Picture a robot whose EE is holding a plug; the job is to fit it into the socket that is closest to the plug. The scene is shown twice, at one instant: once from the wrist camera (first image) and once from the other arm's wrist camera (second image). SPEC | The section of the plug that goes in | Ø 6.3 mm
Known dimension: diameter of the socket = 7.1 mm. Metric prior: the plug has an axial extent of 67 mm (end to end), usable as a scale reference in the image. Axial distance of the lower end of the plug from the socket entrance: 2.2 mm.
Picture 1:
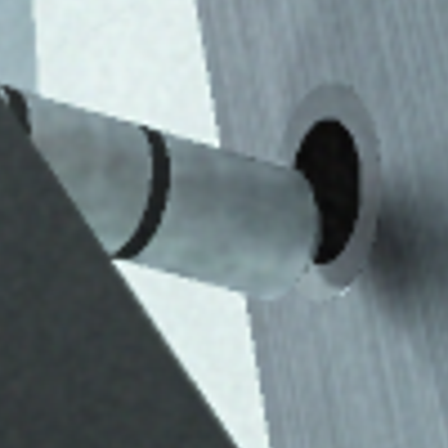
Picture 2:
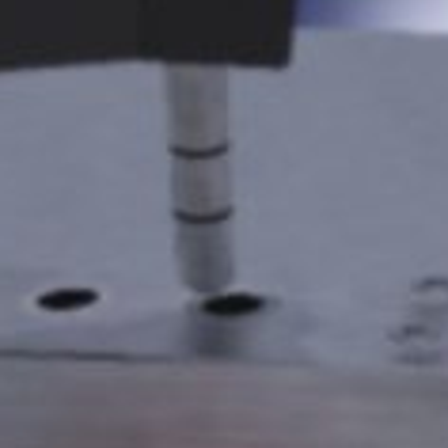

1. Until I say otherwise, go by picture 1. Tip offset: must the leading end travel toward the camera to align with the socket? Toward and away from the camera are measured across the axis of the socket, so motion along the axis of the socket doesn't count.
No

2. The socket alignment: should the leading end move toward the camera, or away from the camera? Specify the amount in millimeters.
Away, 1.4 mm

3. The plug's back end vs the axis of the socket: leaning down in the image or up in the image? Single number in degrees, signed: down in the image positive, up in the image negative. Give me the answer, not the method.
-7.0

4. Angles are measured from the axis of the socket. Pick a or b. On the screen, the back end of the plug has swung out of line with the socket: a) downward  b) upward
b

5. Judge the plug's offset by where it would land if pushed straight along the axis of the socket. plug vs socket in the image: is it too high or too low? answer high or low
low

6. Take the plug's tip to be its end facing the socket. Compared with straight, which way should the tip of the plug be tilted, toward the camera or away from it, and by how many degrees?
Toward the camera, 4.2°

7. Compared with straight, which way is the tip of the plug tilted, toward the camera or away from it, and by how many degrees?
Away from the camera, 4.2°

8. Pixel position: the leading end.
[293, 238]

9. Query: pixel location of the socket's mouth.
[325, 190]

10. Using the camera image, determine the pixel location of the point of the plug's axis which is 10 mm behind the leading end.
[115, 188]

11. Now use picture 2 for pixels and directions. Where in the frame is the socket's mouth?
[232, 304]

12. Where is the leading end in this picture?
[206, 285]

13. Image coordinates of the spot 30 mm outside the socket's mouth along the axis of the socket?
[211, 33]

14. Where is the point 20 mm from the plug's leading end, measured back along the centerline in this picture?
[197, 115]

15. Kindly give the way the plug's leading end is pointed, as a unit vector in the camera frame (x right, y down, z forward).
[0.00, 0.87, 0.49]

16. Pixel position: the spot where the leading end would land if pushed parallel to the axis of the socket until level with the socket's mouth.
[208, 304]

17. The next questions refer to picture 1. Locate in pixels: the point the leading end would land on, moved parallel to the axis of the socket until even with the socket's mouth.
[335, 243]

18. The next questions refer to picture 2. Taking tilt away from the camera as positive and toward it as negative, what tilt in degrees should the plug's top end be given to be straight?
+8.0°

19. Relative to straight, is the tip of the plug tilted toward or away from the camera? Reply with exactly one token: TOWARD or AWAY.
AWAY

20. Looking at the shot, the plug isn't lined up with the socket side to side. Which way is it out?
Left

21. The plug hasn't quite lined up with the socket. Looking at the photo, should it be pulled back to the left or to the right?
It should be pulled back to the right.
